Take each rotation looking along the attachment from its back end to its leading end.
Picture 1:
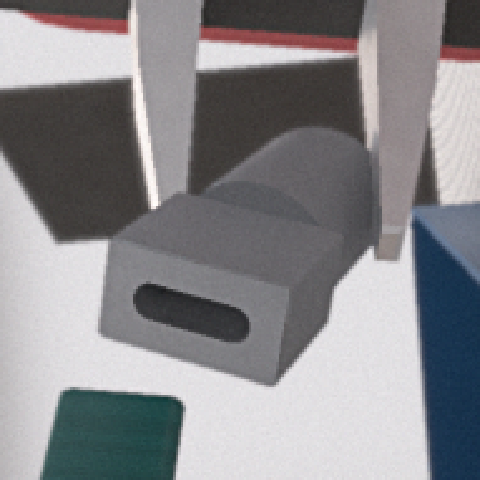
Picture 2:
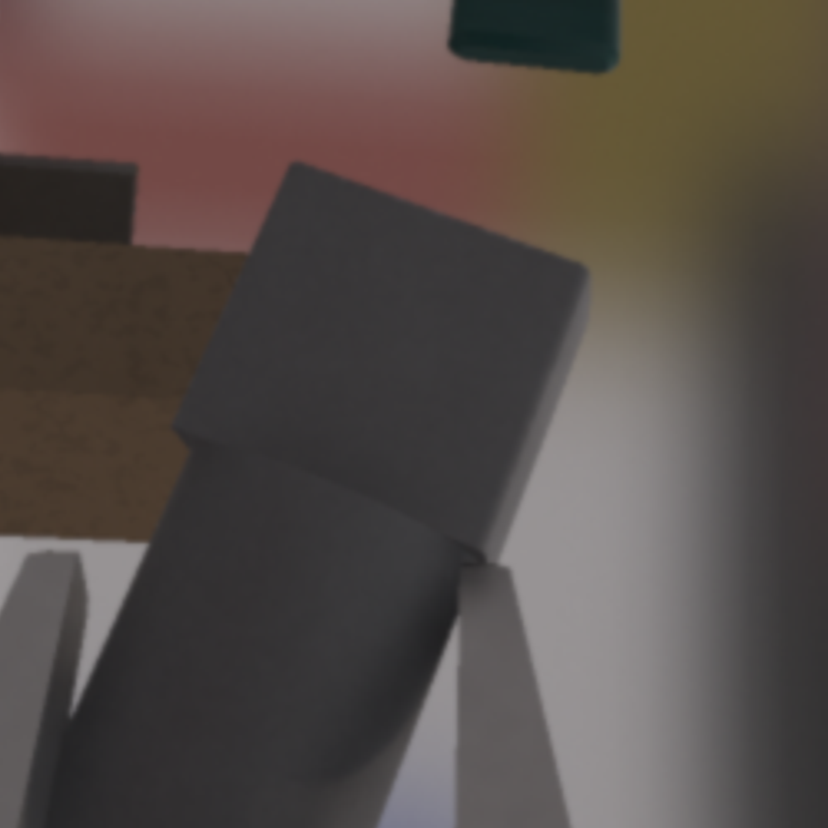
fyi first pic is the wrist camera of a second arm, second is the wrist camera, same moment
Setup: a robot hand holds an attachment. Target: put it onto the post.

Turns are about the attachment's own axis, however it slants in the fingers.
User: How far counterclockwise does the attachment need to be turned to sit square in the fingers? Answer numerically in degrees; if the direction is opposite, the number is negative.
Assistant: -3

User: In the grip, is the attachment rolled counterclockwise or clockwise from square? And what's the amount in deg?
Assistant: 3° counterclockwise
